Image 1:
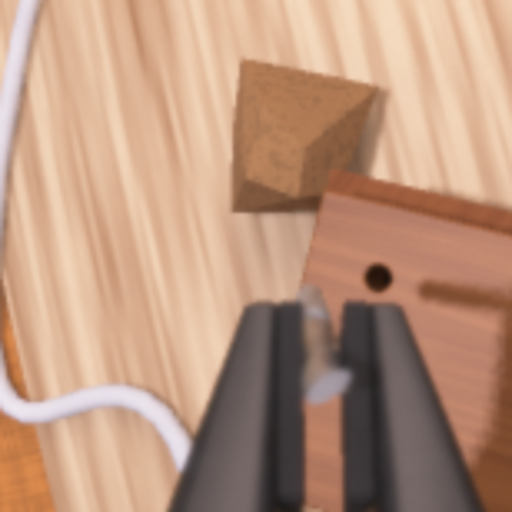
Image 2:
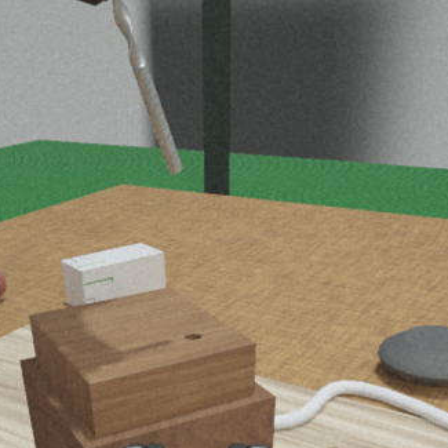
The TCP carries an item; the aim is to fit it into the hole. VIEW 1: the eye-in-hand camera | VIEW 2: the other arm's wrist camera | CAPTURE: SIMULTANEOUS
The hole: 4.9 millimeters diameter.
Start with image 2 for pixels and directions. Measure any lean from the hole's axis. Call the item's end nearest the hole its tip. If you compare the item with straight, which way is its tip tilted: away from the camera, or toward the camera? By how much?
Away from the camera, 8 degrees

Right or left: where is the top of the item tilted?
left

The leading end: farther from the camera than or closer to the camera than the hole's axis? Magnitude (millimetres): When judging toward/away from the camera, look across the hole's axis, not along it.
farther, 1.1 mm

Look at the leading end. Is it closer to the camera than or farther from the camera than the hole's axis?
farther
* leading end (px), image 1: [309, 298]
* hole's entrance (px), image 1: [378, 278]
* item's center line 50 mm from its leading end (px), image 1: [324, 368]
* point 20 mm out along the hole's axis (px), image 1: [347, 277]
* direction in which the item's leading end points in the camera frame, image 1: [-0.02, -0.14, 0.99]
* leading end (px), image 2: [176, 171]
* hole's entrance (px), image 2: [192, 336]
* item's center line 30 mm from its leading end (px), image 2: [131, 44]
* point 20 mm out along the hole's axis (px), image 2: [191, 268]
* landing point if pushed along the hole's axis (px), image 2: [181, 334]
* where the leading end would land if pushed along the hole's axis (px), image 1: [387, 295]

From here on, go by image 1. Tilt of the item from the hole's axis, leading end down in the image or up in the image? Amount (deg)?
up, 6°

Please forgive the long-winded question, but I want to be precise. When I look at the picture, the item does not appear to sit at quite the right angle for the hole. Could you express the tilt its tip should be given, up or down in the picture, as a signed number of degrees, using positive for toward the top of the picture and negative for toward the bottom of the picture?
-6°
